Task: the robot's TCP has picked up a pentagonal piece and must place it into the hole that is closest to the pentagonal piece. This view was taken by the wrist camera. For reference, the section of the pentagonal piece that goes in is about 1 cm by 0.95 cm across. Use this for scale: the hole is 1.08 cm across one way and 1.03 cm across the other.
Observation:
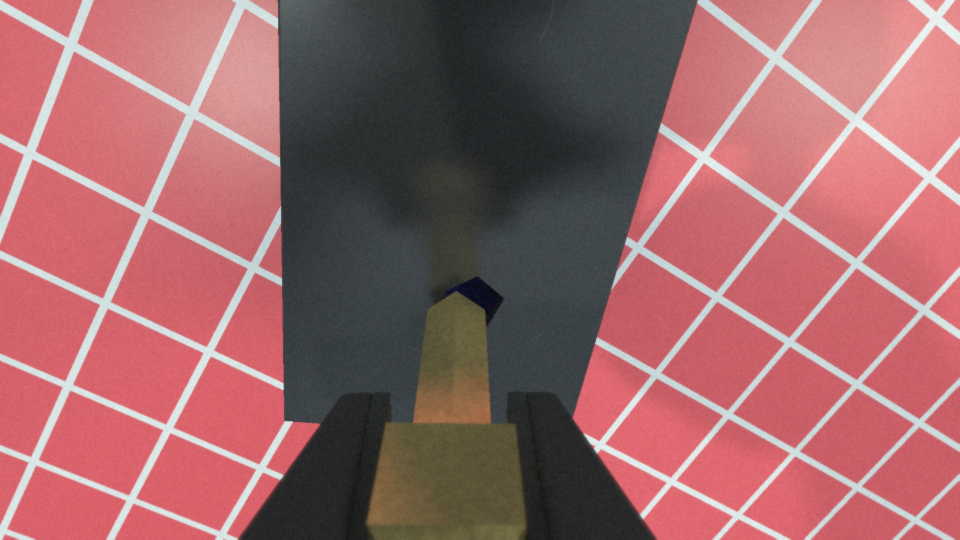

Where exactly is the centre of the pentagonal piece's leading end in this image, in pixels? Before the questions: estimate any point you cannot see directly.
[456, 317]
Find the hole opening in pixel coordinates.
[473, 303]
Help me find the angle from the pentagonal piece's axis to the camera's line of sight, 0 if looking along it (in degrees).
31.3 deg
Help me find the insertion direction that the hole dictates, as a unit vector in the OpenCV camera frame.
[-0.04, -0.47, 0.88]
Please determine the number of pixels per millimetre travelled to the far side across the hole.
4.7
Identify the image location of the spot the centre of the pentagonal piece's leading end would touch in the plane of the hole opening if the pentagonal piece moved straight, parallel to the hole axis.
[456, 308]
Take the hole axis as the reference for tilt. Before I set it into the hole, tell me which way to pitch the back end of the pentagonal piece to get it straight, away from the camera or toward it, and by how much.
Away from the camera by 1.9°
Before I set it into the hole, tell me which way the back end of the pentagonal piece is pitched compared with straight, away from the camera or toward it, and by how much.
Toward the camera by 1.9°
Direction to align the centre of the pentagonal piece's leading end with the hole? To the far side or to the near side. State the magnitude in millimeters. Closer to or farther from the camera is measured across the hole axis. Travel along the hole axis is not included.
near side, 0.9 mm
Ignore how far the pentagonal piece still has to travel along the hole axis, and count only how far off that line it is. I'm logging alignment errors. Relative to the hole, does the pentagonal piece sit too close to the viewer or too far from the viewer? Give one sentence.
It sits too far from the viewer.
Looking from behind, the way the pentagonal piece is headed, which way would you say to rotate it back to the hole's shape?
Clockwise.
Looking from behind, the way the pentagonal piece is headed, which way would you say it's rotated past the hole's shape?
Counterclockwise.
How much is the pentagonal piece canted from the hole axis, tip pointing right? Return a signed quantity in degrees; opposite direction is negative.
+1.4
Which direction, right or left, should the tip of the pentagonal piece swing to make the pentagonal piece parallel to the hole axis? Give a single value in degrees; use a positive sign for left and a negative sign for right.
+1.4
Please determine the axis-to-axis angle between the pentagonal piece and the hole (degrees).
2.4 deg
